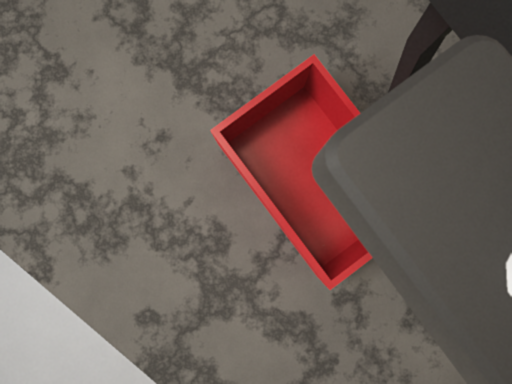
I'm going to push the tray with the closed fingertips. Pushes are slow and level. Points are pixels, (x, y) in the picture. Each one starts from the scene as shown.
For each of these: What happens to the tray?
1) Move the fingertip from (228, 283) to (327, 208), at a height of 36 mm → It slides, and turns counterclockwise by about 15° (seen from above).
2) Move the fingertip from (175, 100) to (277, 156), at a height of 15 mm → It slides along with almost no turn.
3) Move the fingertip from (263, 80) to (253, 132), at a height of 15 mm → It slides, and turns counterclockwise by about 15° (seen from above).
